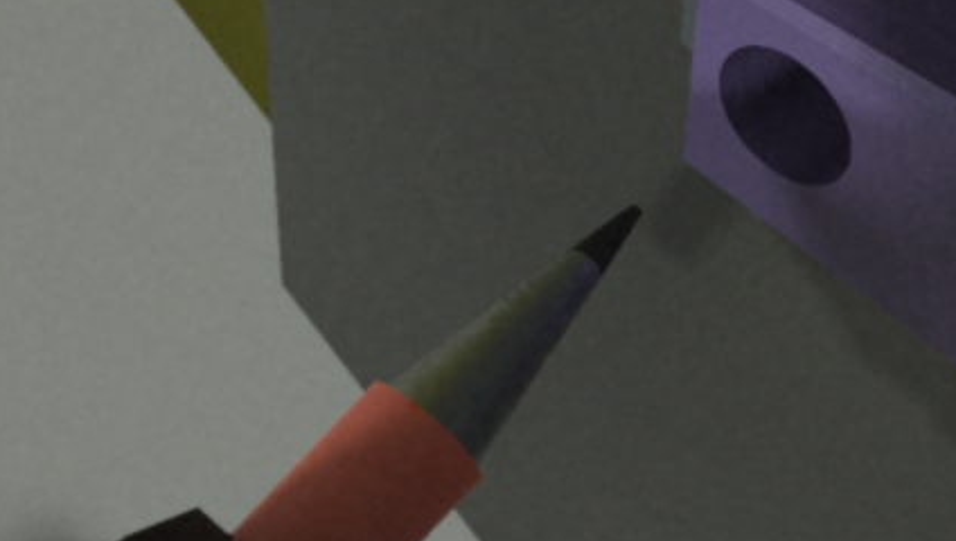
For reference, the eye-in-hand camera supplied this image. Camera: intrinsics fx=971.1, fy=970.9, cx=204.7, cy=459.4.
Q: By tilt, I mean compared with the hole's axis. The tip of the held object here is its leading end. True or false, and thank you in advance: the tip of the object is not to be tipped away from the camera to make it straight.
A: True
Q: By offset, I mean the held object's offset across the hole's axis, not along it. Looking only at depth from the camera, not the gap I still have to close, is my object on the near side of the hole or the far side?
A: It's on the far side.
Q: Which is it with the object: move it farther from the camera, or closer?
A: Move it closer to the camera, 2.5 mm.
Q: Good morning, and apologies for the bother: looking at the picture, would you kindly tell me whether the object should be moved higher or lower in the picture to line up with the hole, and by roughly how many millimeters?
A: Lower, by 1.6 mm
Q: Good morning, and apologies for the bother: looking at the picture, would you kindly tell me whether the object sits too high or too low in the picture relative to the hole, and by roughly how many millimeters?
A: Too high, by 1.6 mm
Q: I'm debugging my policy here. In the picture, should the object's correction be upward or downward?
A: Downward
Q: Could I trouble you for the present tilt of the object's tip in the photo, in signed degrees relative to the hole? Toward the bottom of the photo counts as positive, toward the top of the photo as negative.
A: -9°
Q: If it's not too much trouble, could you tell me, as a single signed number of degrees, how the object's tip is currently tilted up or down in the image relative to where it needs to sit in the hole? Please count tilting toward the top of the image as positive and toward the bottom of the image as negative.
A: +9°
